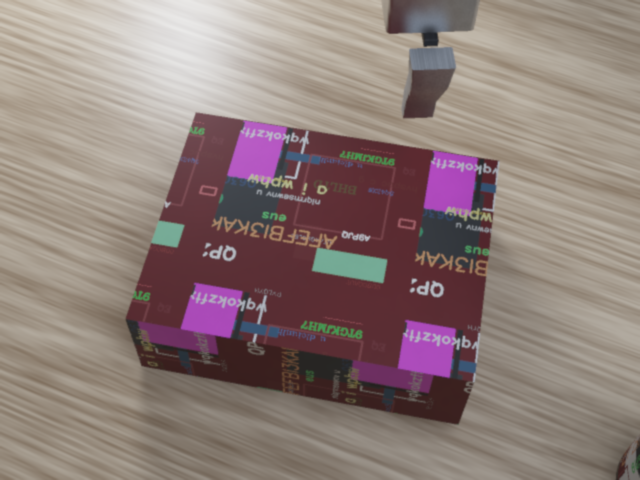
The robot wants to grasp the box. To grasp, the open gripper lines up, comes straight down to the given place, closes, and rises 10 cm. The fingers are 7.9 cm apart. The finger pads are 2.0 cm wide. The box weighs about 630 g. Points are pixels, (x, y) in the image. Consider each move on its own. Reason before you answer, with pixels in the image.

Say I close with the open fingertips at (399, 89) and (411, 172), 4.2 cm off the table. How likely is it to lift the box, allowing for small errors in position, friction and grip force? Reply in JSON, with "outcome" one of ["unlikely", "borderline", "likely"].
Way in: a finger hits the box at (431, 159).
Answer: {"outcome": "unlikely"}

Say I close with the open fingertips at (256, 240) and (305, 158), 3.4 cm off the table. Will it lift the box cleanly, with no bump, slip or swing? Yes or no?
Way in: a finger hits the box at (261, 228).
Answer: No
